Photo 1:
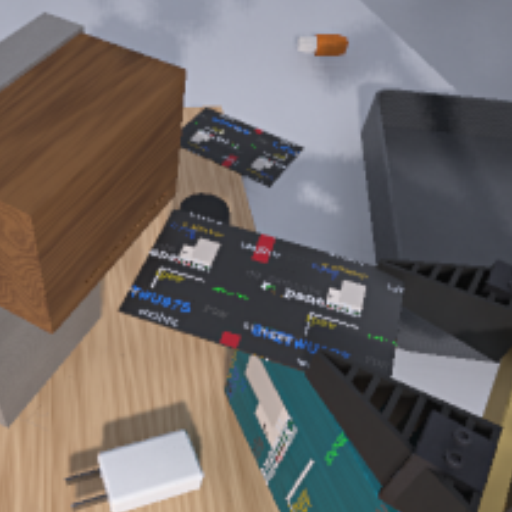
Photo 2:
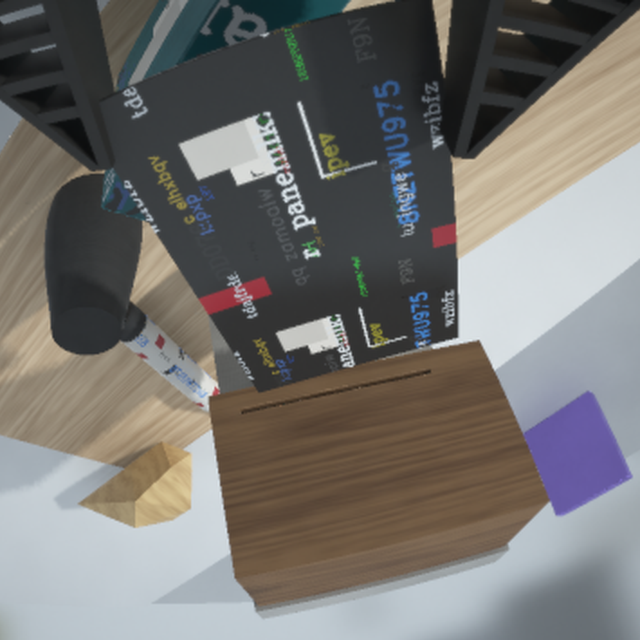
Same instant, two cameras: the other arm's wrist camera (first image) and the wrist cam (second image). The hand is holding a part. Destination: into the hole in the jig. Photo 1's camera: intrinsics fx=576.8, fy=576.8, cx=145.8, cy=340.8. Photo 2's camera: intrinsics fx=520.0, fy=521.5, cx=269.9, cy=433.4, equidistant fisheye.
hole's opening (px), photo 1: (128, 235)
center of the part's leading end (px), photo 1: (147, 256)
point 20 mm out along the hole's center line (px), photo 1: (176, 257)
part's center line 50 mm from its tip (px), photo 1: (288, 298)
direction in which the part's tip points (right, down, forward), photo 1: [-0.93, -0.31, 0.18]
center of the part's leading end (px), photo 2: (358, 363)
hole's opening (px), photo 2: (337, 390)
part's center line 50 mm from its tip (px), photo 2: (312, 217)
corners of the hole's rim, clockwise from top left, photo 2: (243, 408), (425, 369), (427, 373), (244, 412)
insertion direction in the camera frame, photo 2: [0.12, 0.47, 0.88]
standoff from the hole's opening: 12 mm
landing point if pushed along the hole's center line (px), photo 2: (357, 388)
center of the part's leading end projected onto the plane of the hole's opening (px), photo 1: (119, 243)
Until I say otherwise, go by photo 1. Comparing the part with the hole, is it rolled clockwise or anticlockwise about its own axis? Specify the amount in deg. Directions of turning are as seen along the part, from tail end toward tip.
clockwise, 3°
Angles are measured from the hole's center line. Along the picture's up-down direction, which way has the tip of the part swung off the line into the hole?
Downward
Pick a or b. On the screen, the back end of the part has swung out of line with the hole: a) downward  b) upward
b
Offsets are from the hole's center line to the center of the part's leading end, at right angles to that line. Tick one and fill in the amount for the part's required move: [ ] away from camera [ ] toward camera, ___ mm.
Away from camera, 4 mm
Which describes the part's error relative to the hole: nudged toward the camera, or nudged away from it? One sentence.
It's nudged toward the camera.
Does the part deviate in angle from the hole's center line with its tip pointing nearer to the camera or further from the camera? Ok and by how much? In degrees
nearer, 7°
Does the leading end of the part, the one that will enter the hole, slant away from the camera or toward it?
toward
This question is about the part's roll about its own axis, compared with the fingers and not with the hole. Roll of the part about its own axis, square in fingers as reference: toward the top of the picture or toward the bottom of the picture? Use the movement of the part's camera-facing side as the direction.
down
